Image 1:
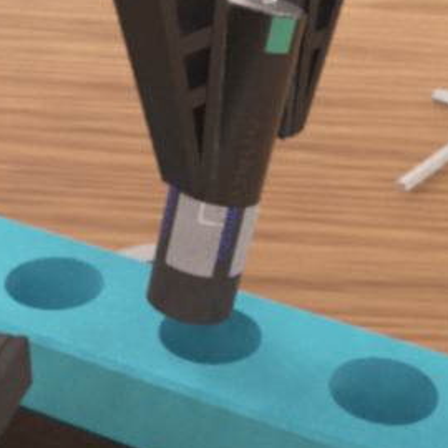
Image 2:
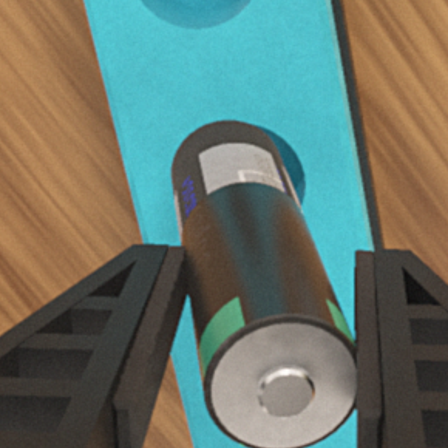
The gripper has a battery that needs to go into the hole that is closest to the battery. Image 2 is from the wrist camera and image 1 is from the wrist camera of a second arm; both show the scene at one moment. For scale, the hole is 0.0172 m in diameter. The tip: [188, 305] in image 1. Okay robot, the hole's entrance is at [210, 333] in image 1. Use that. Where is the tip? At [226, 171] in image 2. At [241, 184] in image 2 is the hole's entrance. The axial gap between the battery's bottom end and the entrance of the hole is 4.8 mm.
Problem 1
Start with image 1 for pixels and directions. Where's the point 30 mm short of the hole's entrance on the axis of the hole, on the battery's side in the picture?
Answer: [220, 169]
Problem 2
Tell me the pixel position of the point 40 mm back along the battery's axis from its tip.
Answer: [243, 67]
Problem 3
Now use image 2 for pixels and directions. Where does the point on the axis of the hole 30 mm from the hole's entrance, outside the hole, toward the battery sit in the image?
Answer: [217, 279]
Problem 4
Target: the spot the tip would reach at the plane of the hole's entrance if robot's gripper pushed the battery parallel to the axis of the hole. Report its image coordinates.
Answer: [229, 159]
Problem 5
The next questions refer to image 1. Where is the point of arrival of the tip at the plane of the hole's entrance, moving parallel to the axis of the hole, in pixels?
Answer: [187, 329]
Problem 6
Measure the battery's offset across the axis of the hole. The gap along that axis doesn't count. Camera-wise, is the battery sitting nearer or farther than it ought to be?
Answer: farther
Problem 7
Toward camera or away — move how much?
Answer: 0.8 mm toward the camera.
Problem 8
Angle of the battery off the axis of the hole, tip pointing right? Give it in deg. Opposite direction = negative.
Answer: -9.0
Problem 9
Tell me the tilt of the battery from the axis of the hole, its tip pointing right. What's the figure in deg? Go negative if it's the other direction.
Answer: -9.0
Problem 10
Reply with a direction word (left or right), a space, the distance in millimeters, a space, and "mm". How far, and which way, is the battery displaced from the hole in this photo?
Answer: left 3.8 mm
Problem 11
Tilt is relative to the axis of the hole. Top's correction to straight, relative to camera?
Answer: 7.7° toward the camera.
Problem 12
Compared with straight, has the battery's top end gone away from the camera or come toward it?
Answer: Away
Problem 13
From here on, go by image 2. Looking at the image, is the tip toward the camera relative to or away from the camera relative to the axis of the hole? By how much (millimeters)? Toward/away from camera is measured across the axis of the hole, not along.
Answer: Toward, 3.0 mm
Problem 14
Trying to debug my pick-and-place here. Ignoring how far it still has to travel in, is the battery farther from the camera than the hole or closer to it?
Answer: Closer
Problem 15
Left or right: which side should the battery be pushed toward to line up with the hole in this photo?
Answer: right
